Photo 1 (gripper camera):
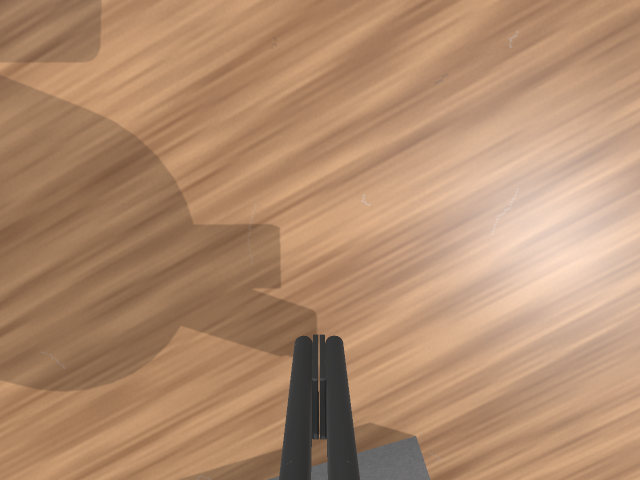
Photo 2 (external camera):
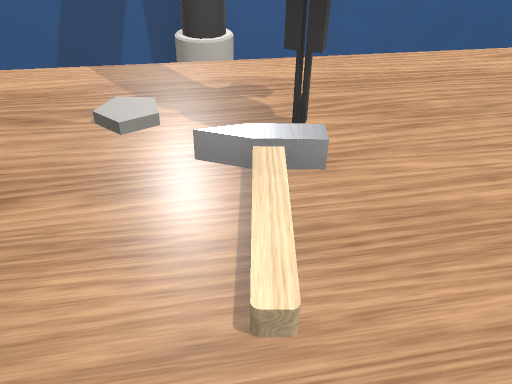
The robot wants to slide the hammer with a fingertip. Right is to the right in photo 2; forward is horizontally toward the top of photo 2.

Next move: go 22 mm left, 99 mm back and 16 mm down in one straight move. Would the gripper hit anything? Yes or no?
Yes
